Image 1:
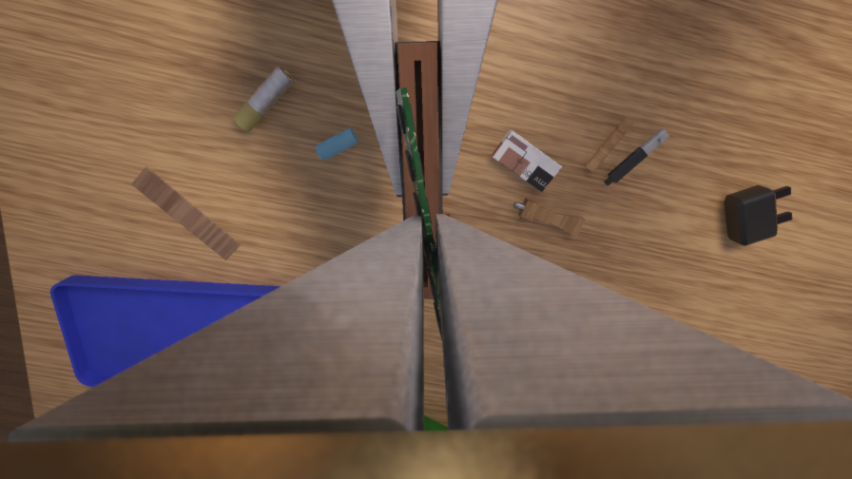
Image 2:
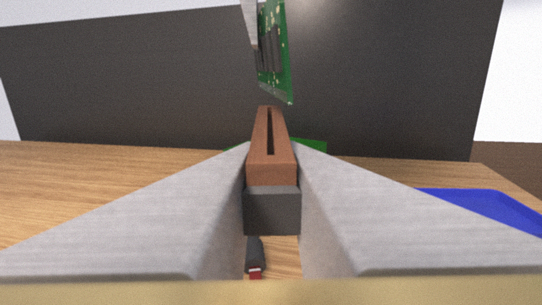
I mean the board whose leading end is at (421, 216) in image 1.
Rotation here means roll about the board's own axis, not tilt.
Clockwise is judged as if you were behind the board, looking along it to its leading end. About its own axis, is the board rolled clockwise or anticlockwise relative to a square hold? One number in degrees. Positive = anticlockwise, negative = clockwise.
8
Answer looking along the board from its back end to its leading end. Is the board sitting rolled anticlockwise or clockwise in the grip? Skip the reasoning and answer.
Anticlockwise
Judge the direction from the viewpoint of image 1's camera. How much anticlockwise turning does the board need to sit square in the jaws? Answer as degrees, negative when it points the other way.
-8
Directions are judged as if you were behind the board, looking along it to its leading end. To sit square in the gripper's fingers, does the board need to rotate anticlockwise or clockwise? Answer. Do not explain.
Clockwise
